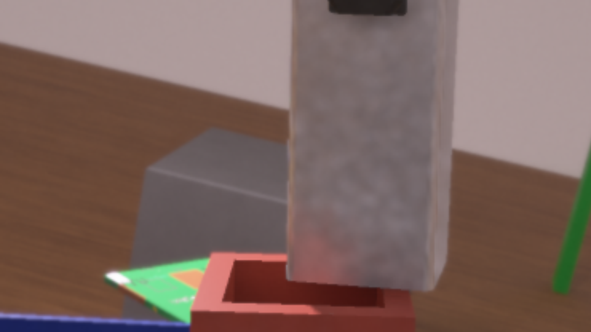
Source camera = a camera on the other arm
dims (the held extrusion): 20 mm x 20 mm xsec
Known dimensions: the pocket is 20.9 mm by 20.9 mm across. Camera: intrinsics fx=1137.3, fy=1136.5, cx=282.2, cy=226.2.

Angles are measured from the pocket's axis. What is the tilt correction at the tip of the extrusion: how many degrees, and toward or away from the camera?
2° away from the camera

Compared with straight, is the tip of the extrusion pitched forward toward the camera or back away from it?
The tip is pitched forward toward the camera.

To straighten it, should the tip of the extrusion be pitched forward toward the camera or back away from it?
The tip should be pitched back away from the camera.

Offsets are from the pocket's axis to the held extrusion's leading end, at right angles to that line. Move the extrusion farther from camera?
No

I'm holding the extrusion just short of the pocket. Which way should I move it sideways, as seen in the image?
Left.

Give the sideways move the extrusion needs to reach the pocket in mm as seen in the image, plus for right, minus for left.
-9 mm
